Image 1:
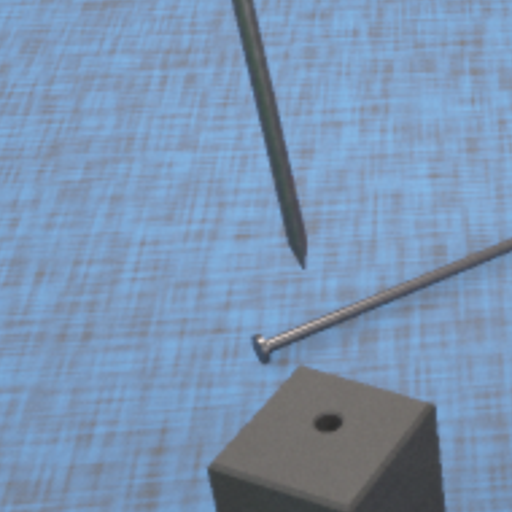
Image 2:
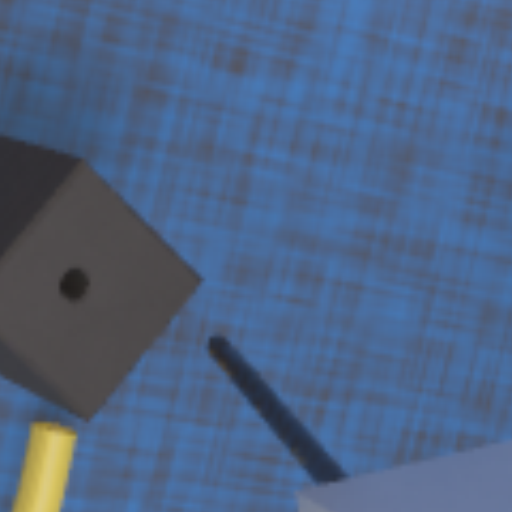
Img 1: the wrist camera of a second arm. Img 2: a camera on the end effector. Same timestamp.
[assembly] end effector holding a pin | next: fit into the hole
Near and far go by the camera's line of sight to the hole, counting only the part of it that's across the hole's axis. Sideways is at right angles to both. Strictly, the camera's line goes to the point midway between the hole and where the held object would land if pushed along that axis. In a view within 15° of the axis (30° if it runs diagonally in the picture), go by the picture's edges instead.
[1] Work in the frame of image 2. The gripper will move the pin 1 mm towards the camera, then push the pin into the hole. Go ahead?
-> No. Tilt the pin's rear end 9.4° up in the image and 16.6° away from the camera, pivoting on its tip. Then make that move, and slide it straight in.

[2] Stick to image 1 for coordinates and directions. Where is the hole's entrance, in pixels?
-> (328, 421)

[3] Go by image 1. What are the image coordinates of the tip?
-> (304, 269)

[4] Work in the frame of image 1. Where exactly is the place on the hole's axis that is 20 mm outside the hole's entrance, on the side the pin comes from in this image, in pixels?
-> (309, 297)

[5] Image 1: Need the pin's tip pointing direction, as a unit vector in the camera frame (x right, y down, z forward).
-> [0.14, 0.94, 0.31]

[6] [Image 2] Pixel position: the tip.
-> (211, 337)

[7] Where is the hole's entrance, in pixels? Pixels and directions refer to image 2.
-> (76, 285)

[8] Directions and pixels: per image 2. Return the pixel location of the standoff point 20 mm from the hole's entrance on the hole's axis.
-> (172, 324)

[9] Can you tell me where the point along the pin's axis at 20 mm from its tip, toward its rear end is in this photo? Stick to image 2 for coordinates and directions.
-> (263, 399)

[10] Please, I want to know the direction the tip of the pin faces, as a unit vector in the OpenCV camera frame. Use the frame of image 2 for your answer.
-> [-0.02, -0.17, 0.99]

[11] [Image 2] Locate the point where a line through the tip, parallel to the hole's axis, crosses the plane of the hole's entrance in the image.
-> (85, 287)

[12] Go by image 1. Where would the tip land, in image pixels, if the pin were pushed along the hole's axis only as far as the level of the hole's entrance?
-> (328, 428)

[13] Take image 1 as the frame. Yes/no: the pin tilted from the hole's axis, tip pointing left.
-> no
